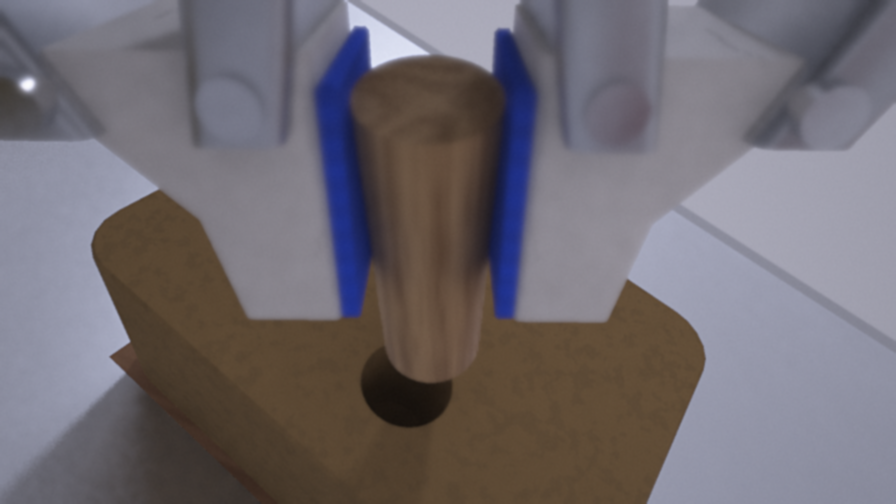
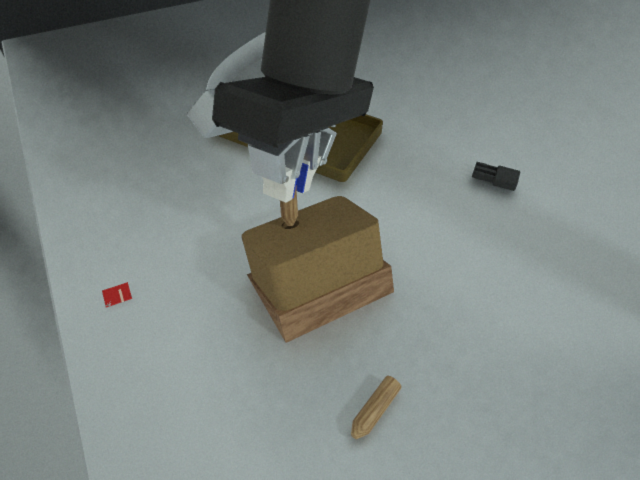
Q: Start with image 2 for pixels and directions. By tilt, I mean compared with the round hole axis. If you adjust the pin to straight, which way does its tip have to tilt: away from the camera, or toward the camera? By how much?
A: Away from the camera, 9 degrees
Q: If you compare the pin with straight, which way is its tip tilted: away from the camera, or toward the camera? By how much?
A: Toward the camera, 9 degrees
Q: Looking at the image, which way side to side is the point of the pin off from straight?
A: Left
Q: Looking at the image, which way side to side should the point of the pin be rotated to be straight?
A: Right
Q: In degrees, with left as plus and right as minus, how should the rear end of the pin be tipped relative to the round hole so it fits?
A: +8°
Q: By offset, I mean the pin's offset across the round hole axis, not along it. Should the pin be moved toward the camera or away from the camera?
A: away from the camera
